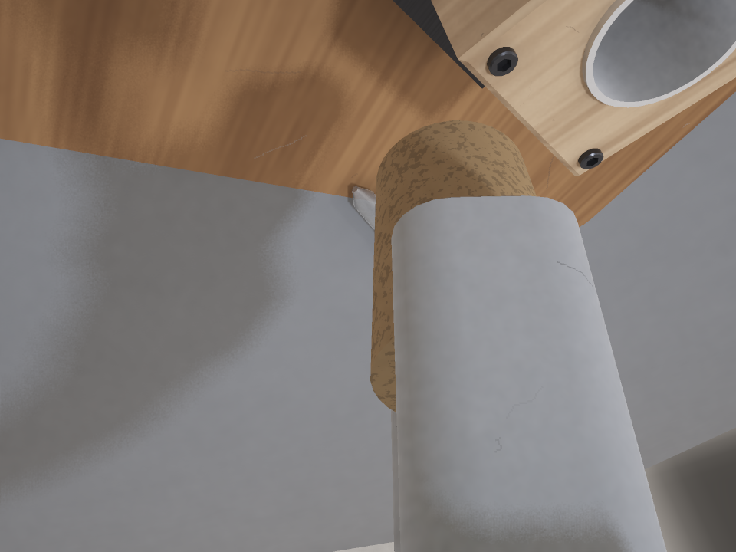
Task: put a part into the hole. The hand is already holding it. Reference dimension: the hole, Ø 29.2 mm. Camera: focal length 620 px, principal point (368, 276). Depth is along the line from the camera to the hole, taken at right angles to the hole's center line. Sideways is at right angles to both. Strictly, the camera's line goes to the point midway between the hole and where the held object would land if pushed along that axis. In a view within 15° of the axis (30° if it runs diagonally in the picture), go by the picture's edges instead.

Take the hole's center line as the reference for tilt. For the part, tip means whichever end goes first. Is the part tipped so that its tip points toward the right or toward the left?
Its tip points toward the right.
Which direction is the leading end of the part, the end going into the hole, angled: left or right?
right
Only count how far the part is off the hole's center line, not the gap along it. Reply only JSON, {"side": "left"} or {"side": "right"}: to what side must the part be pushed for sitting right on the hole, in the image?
{"side": "right"}
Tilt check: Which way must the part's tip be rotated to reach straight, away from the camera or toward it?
The tip must be rotated 14° toward the camera.
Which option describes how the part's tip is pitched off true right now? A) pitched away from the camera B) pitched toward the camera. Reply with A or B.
A
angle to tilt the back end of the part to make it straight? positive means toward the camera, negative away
-14°
